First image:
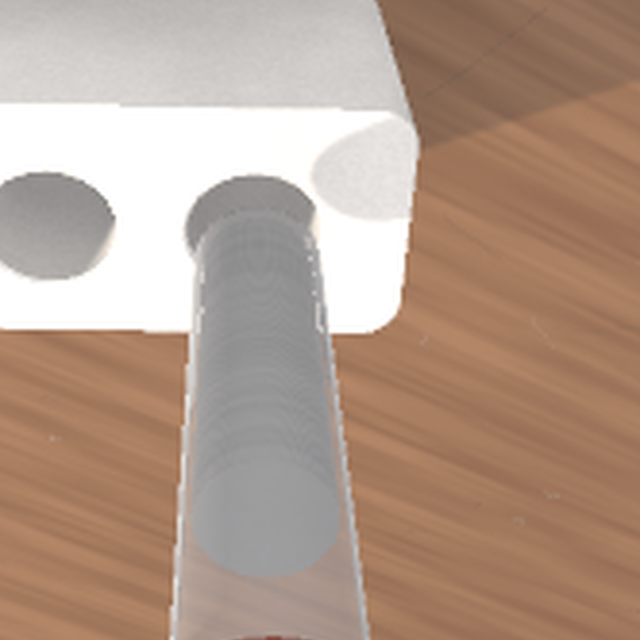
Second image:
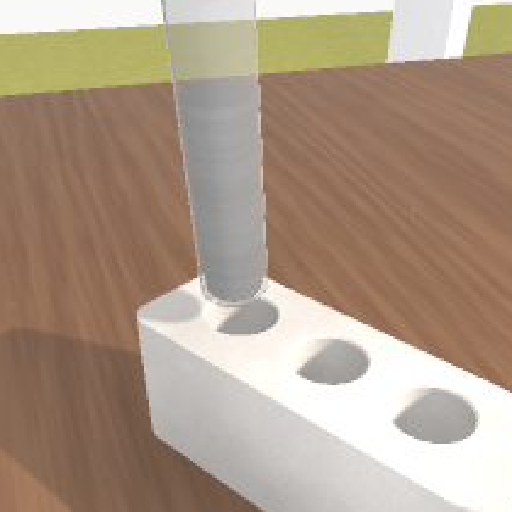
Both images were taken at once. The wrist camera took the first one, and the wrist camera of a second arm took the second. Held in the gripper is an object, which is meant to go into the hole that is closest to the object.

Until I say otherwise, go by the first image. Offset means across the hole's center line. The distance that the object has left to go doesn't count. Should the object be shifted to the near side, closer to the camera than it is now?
No
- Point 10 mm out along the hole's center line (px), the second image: (240, 277)
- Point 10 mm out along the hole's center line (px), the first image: (257, 282)
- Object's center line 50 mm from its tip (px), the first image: (267, 576)
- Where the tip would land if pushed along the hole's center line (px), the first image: (255, 220)

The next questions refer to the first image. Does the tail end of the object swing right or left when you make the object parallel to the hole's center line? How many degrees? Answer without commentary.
Right, 0.9 deg

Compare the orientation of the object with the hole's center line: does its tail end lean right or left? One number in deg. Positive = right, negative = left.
-0.9
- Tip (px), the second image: (234, 288)
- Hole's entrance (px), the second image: (241, 313)
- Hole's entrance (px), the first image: (254, 232)
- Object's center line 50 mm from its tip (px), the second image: (213, 56)
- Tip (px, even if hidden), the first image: (257, 257)
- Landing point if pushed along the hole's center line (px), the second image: (235, 316)

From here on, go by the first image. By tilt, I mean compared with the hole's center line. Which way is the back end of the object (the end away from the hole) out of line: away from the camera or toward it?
Toward it

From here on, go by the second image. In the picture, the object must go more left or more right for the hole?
More right

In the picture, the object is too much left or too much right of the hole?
Too much left

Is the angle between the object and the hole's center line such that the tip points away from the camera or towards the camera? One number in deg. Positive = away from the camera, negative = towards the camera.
5.7

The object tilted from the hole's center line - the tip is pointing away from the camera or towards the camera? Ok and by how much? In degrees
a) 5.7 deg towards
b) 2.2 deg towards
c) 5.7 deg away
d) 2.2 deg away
c

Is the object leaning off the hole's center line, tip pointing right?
Yes

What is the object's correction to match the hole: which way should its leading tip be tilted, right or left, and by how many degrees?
Left, 3.4 degrees
